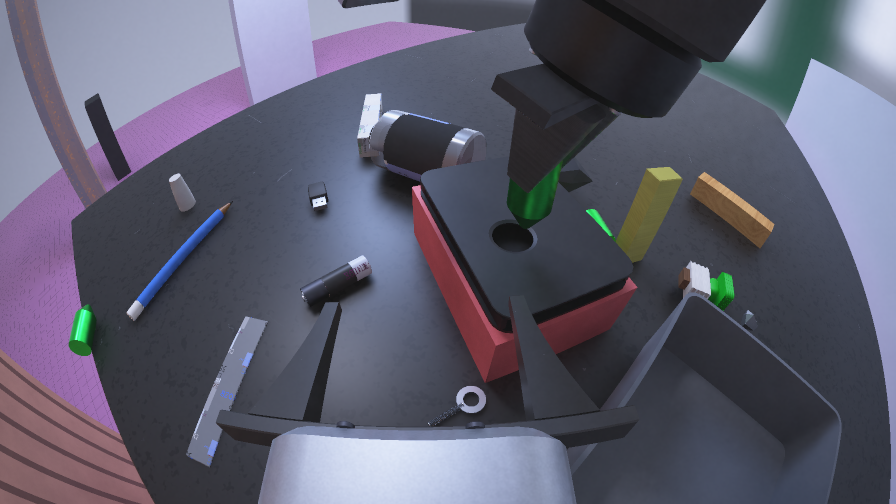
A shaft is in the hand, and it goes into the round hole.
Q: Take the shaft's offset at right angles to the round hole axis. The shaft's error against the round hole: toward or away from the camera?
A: Toward
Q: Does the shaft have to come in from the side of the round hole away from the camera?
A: No
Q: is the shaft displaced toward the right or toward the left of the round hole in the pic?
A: toward the right
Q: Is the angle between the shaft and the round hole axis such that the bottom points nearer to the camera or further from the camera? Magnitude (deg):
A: 0.0°
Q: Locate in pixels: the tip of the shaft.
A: (525, 225)
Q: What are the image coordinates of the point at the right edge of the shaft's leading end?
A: (530, 226)
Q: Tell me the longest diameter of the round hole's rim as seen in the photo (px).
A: 42 px
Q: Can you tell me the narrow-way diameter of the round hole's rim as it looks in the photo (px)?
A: 28 px
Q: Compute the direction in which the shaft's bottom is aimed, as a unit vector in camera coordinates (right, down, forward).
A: [0.00, 0.70, 0.71]
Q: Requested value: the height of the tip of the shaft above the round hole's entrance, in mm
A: 13 mm
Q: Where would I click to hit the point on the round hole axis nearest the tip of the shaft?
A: (516, 217)
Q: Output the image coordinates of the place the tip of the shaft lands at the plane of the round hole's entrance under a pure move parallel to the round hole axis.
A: (520, 243)
